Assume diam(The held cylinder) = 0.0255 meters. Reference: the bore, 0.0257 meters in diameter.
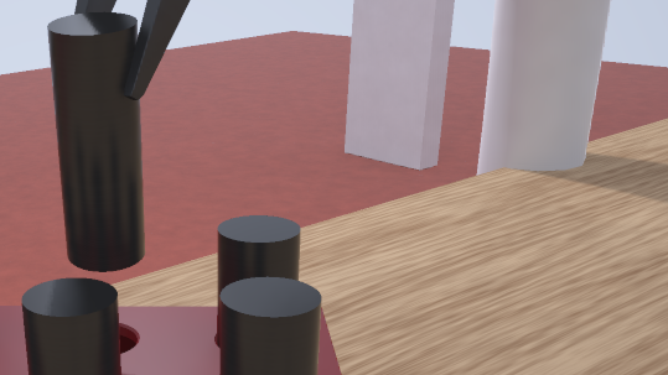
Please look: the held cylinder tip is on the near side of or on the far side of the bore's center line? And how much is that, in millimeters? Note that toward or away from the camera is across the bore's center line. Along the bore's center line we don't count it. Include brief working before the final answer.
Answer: Leading end at [106, 252], bore at [99, 338]
Gap along the axis ≈ 30.0 mm
Pushed straight in, it lands at [110, 334]
Its miss has a component of 3.1 px to the far side
Scale that way ≈ 1.32 px/mm
Offset = 3.1 / 1.32 = 2.3 mm
Final answer: 2.3 mm to the far side

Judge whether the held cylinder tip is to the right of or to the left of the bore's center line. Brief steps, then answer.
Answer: Leading end at [106, 252], bore at [99, 338]
Gap along the axis ≈ 30.0 mm
Pushed straight in, it lands at [110, 334]
Its miss has a component of 11.4 px right
Scale that way ≈ 2.96 px/mm
Offset = 11.4 / 2.96 = 3.9 mm
Final answer: Right

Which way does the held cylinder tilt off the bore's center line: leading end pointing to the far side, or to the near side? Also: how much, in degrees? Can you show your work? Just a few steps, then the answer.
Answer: Leading end at [106, 252]
50 mm back along its center line: [97, 104]
If it were straight, that would be at [98, 98]
The difference has a component of 4.4 px to the near side
At about 0.65 px/mm, that's 4.4 / 0.65 = 6.8 mm
Its upper end leans asin(6.8 / 50) = 8° that way, so its leading end points to the far side
Final answer: 8 degrees to the far side

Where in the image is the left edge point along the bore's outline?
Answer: [61, 340]

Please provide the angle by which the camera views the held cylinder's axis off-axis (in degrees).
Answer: 61

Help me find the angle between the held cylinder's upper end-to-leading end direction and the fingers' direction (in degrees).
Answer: 37

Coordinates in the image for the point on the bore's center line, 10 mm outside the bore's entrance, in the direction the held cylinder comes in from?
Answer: [97, 311]

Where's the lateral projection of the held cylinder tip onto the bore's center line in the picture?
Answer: [94, 255]

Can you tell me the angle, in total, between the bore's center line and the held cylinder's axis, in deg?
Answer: 8
